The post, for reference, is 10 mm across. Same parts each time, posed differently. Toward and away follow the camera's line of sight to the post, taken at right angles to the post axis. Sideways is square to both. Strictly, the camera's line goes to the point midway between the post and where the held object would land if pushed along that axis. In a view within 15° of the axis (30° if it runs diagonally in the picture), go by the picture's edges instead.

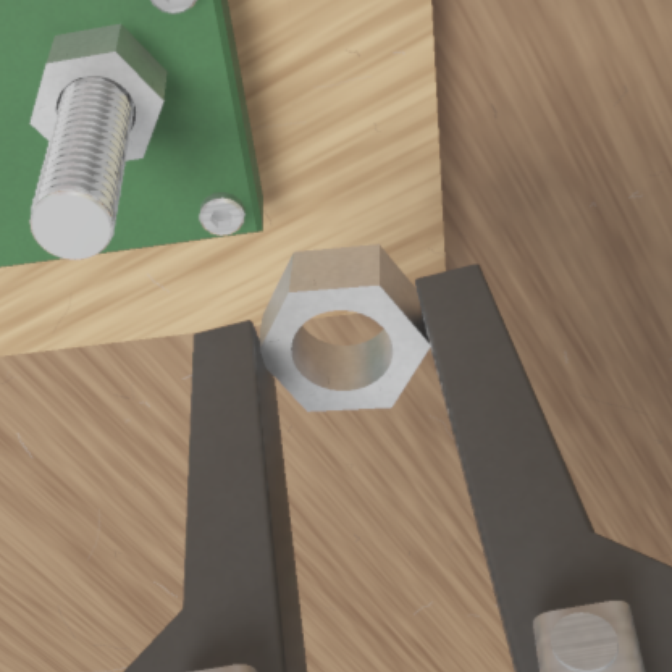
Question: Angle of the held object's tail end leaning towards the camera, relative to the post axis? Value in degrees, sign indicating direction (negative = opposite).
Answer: +5
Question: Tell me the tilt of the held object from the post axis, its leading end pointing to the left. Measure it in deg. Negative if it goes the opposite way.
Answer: -6
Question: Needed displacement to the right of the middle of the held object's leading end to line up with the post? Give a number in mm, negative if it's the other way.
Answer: -31
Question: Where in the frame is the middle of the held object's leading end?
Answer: (343, 307)
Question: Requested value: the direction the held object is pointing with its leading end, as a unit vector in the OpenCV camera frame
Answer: [0.17, -0.58, 0.79]

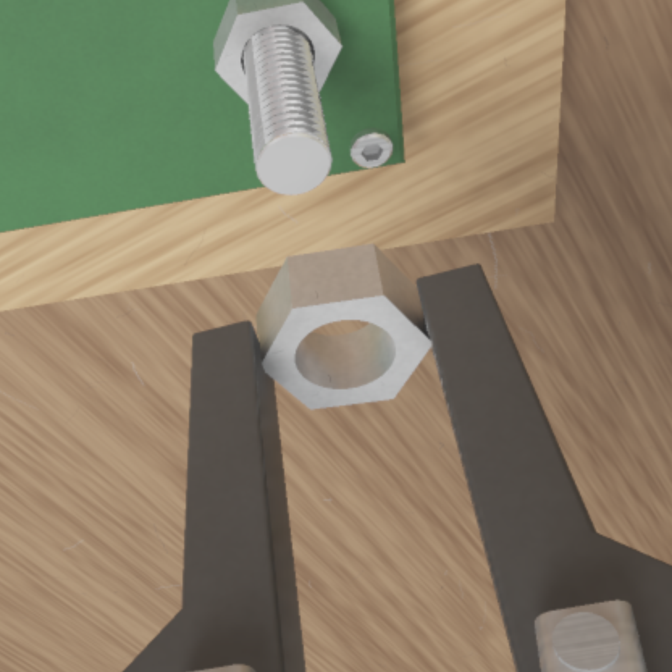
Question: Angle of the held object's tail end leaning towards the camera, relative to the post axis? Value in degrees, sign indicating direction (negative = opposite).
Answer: 0
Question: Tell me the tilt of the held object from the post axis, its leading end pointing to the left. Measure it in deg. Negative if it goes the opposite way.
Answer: -1
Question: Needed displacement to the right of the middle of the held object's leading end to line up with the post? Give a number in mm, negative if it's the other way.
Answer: -3
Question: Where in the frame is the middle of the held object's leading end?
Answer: (337, 301)
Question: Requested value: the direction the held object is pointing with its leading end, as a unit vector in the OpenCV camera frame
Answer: [0.02, -0.71, 0.71]

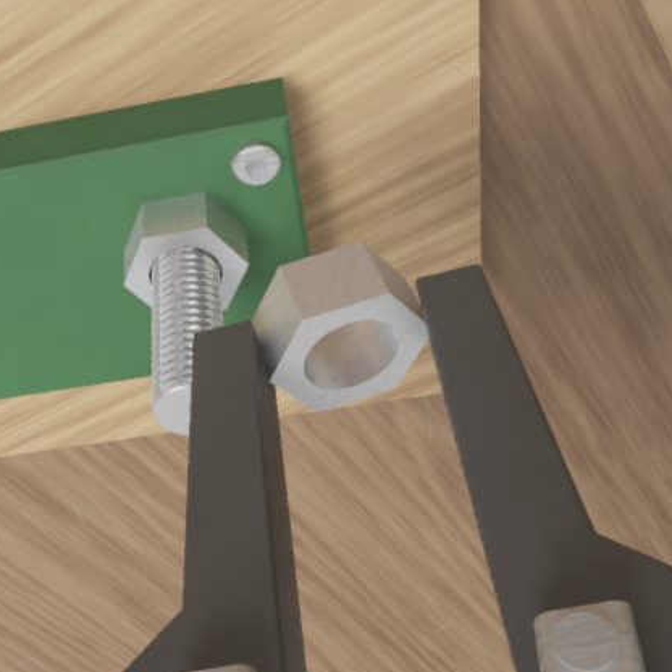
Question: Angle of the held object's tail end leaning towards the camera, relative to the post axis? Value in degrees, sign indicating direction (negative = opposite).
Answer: -4
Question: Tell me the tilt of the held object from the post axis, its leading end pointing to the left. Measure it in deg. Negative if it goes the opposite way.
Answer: +12
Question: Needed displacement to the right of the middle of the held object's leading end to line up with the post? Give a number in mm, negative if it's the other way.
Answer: -17
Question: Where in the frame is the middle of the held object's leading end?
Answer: (326, 301)
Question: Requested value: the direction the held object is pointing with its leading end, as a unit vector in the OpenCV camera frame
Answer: [-0.21, -0.71, 0.67]

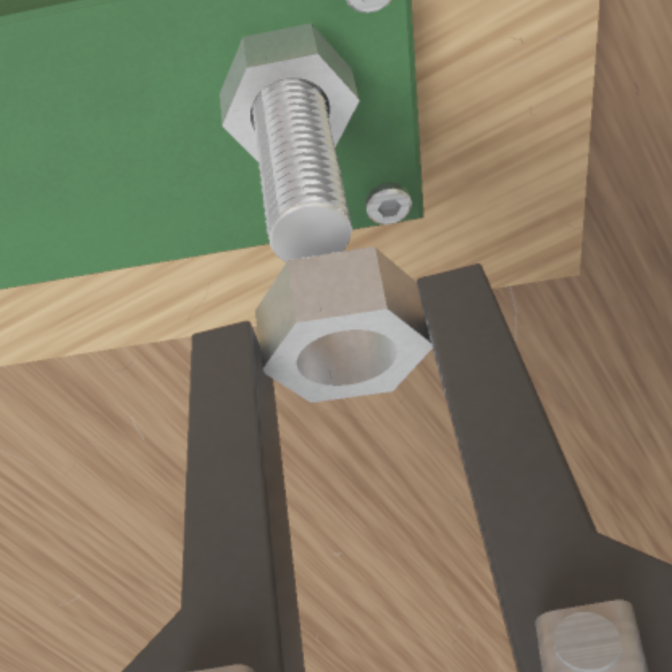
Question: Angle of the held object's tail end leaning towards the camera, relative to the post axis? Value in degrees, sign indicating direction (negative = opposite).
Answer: -11
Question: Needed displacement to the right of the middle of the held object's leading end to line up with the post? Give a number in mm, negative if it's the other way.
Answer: -2
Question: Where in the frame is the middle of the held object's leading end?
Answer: (336, 296)
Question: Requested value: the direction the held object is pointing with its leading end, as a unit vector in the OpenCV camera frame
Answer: [-0.03, -0.82, 0.57]

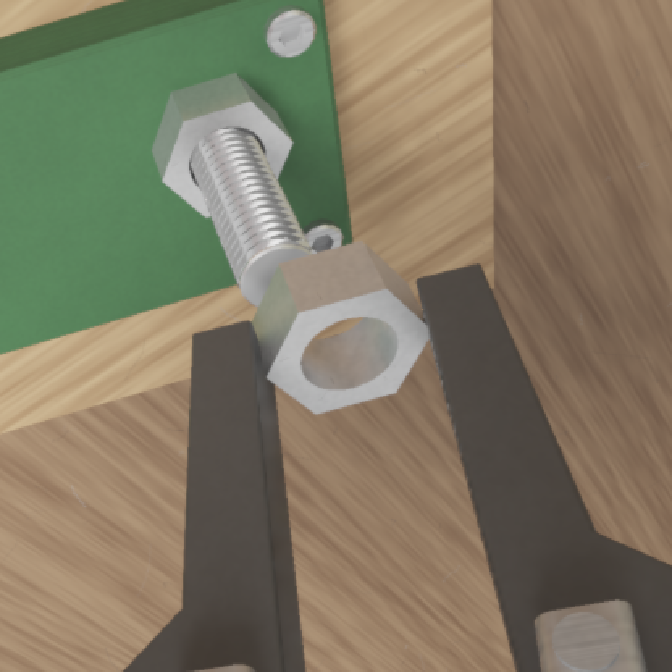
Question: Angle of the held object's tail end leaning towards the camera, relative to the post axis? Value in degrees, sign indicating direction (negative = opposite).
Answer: -1
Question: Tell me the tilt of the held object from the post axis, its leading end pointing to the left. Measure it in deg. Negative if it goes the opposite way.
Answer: -2
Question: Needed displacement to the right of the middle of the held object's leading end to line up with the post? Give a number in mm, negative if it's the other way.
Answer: -4
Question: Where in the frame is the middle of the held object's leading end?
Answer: (327, 303)
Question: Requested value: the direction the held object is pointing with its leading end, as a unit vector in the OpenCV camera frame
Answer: [-0.16, -0.67, 0.73]
